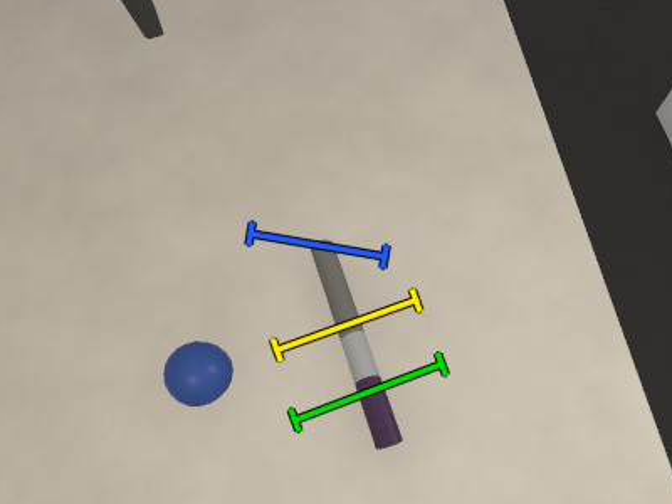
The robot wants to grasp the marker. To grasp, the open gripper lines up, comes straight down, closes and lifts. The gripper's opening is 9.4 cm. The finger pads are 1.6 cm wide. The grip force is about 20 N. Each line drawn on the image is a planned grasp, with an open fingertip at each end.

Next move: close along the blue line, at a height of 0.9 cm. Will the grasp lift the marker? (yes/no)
no
